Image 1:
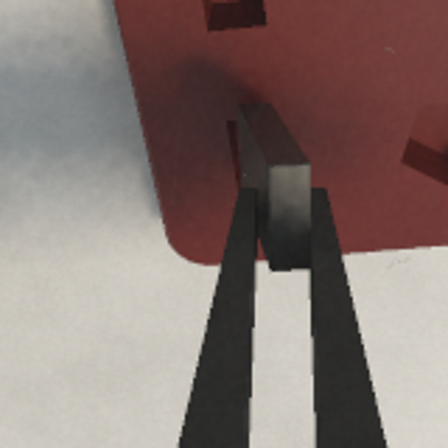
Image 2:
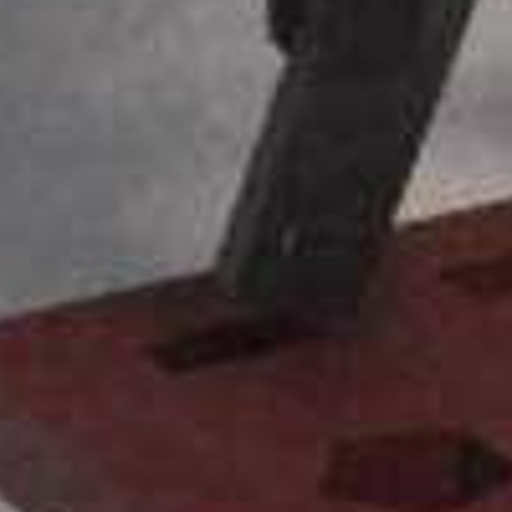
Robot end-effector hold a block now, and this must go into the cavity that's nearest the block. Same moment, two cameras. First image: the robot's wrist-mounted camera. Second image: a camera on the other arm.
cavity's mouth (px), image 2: (232, 342)
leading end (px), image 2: (283, 296)
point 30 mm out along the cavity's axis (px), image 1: (253, 275)
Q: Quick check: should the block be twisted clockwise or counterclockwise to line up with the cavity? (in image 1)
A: counterclockwise
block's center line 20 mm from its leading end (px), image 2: (350, 113)
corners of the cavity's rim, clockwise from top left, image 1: (226, 121), (275, 116), (286, 199), (239, 203)
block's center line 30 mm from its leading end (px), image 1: (281, 199)
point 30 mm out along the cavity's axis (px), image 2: (221, 49)
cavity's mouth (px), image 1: (257, 161)
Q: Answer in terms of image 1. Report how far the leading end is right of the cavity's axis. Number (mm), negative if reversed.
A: -0.4
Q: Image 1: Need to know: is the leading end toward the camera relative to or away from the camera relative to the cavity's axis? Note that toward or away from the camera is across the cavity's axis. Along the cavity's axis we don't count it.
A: toward
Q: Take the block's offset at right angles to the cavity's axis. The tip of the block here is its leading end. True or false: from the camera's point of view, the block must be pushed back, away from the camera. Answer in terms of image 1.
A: True
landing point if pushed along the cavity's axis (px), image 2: (284, 331)
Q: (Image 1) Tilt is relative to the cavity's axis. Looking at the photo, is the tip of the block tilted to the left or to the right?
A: To the left.
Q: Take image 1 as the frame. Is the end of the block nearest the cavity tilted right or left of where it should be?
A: left
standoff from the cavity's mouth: 3.7 mm
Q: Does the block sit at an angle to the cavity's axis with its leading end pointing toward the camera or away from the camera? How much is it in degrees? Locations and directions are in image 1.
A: away, 19°
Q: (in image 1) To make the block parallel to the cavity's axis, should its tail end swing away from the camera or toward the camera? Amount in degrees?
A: away, 19°
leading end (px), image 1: (255, 145)
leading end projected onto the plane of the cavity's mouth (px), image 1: (255, 133)
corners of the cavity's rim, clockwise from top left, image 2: (133, 347), (288, 309), (330, 337), (173, 376)
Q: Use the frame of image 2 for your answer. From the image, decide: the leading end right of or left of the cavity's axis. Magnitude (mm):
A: right, 5.2 mm
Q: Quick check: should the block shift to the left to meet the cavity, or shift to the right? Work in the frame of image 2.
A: It should shift to the left.
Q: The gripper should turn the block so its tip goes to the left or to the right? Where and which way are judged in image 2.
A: So the tip goes to the right.
